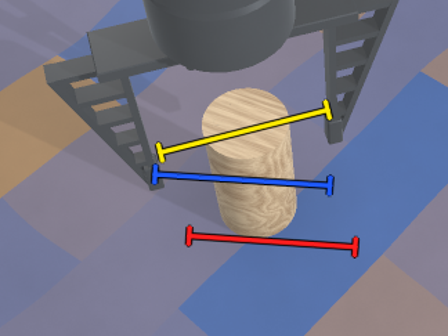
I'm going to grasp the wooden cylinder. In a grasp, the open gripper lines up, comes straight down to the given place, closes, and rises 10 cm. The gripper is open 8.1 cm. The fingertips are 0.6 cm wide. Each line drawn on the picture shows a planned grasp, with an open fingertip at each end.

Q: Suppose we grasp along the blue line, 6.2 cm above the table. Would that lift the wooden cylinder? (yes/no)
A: no
